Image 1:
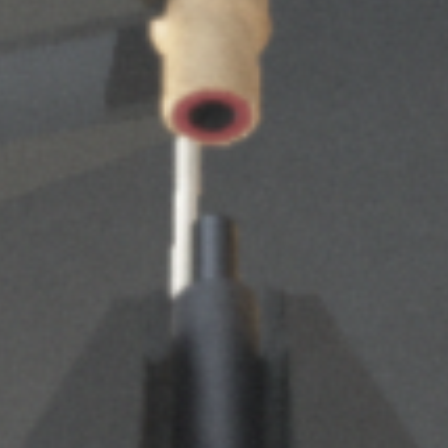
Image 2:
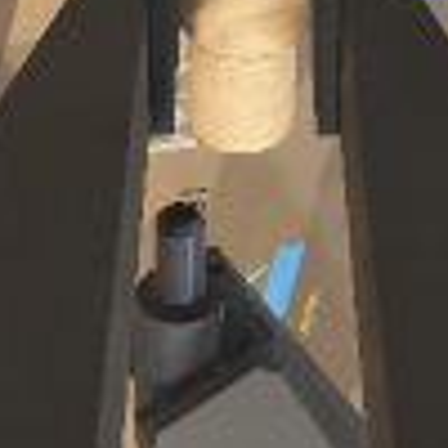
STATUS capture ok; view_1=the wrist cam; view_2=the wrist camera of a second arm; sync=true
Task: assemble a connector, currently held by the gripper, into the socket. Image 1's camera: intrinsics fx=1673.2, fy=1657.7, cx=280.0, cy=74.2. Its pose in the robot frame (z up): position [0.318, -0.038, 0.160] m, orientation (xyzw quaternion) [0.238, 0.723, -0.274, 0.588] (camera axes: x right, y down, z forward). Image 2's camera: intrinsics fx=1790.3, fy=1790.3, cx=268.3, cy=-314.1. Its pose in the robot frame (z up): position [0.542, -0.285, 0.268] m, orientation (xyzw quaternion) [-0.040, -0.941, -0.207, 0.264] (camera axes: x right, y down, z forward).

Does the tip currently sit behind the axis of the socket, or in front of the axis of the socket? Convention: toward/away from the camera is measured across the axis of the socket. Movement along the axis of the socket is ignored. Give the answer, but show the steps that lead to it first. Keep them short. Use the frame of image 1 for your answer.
Image 1: tip at [214, 224], socket at [212, 116]
Image 2: tip at [179, 214], socket at [239, 120]
Let g be the gap along the axis, d the offset away from image 1's camera, and s the offset to the right in image 1
s ≈ 0.1 mm
In image 1 it looks 12.5 mm out along the axis: 0.76 g + 0.66 d = 12.5
In image 2 it looks -5.9 mm across the axis (right is positive): -0.93 d - 0.37 s = -5.9
Solving: g = 11.0 mm, d = 6.3 mm
=> behind
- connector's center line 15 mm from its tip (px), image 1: [216, 333]
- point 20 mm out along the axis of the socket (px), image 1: [213, 255]
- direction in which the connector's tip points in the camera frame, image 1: [-0.04, -0.73, 0.68]
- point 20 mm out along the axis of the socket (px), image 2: [233, 266]
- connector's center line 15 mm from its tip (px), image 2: [178, 320]
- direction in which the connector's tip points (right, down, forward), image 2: [0.04, -0.90, -0.43]
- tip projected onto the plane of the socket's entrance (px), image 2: [182, 132]
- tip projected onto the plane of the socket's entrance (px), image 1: [213, 150]

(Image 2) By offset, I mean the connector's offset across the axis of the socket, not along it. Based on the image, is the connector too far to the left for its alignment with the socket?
Yes
